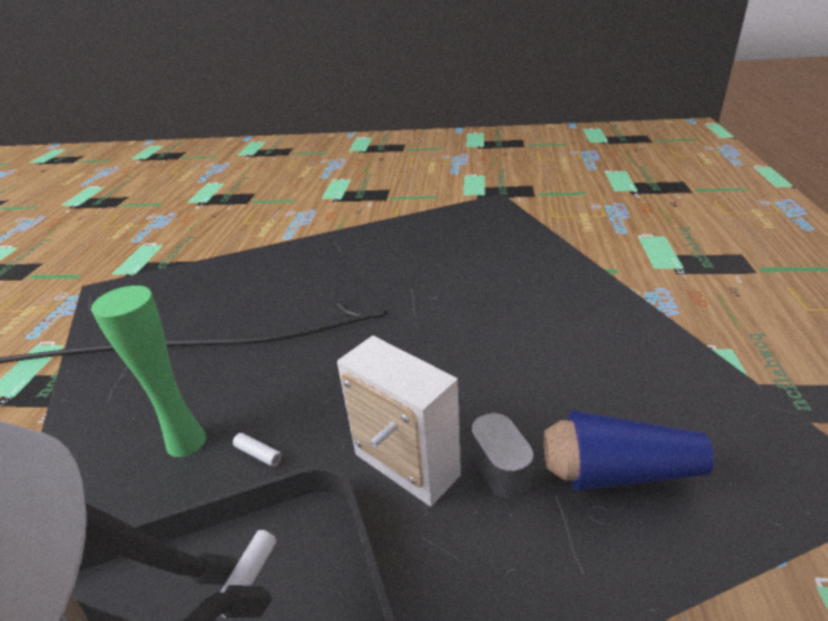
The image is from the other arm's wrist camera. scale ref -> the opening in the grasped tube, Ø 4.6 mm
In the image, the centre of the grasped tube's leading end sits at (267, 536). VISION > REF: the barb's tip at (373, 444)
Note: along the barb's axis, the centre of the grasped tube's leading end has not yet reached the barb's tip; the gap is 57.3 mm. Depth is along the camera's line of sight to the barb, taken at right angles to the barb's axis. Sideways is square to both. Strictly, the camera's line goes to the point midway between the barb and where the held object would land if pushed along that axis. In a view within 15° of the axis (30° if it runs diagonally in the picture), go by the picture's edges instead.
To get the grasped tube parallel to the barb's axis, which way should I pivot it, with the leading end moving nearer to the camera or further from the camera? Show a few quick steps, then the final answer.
If it were straight, the grasped tube would be seen about 79° from end-on
It's seen about 68° from end-on
Its tail end leans 79 - 68 = 11° nearer to the camera, so its leading end points further from the camera
Final answer: Nearer

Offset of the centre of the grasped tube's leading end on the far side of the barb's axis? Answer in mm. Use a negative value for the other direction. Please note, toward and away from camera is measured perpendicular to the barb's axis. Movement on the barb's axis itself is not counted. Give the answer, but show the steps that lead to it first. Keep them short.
Leading end at (267, 536), barb at (373, 444)
Gap along the axis ≈ 57.3 mm
Pushed straight on, it lands at (371, 444)
Its miss has a component of 1.5 px further from the camera
Scale that way ≈ 0.94 px/mm
Offset = 1.5 / 0.94 = 1.6 mm
Final answer: 1.6

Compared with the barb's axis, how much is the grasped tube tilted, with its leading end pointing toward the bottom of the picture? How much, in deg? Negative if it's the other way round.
-19
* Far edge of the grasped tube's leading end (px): (264, 539)
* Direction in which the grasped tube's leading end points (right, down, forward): [0.32, -0.58, 0.74]
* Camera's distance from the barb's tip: 24.9 cm
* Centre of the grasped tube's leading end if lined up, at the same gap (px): (268, 536)
